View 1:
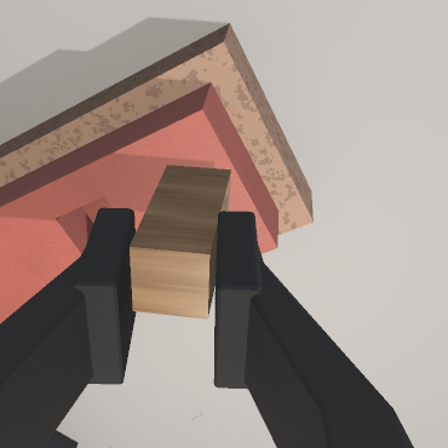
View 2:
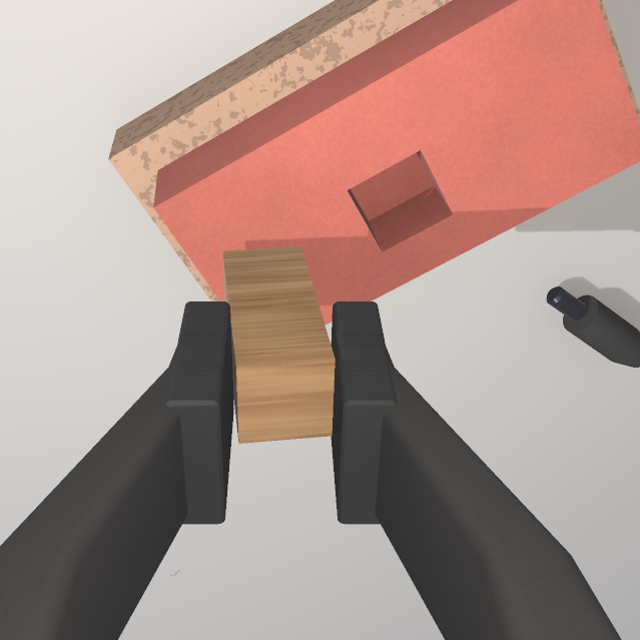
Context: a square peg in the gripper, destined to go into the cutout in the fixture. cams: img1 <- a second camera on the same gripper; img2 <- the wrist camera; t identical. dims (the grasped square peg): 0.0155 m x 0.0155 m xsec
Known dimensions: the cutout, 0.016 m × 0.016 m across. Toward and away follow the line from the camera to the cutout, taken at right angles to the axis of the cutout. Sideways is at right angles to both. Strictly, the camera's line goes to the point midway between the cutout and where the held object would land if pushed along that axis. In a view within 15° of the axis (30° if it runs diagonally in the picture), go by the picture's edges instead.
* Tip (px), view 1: (198, 196)
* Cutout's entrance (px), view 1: (96, 231)
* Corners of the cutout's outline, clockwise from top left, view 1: (55, 218), (104, 196), (136, 243), (88, 263)
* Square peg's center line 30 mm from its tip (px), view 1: (176, 262)
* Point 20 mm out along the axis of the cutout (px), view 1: (74, 274)
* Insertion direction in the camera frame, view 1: [0.13, -0.56, 0.82]
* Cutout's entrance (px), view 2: (400, 202)
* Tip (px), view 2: (262, 282)
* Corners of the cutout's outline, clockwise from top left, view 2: (347, 190), (420, 150), (452, 214), (382, 252)
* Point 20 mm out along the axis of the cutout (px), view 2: (426, 248)
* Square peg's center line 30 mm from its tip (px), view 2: (280, 373)
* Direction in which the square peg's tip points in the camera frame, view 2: [-0.12, -0.49, 0.87]
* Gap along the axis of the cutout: 0.0036 m
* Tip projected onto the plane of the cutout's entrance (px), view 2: (261, 274)
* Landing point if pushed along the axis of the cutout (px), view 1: (200, 189)

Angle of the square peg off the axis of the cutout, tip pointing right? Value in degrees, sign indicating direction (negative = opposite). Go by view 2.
-1

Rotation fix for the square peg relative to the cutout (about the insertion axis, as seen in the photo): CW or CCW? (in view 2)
CCW

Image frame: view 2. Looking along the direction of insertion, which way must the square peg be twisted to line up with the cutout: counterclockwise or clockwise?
counterclockwise

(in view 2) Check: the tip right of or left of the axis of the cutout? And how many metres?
Left, 0.0311 m

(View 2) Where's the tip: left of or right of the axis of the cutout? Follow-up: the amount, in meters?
Left, 0.0311 m

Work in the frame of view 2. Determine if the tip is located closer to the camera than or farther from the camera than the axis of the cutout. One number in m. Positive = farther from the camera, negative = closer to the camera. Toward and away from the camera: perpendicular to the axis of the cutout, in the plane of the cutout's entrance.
0.0056

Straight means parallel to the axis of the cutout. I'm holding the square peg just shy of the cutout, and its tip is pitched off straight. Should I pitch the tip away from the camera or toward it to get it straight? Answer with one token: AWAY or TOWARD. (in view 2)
AWAY

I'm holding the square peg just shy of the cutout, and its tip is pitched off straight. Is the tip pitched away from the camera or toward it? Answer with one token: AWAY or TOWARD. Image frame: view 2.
TOWARD

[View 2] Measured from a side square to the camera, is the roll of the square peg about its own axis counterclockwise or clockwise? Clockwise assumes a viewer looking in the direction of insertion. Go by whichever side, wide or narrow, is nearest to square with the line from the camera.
Clockwise
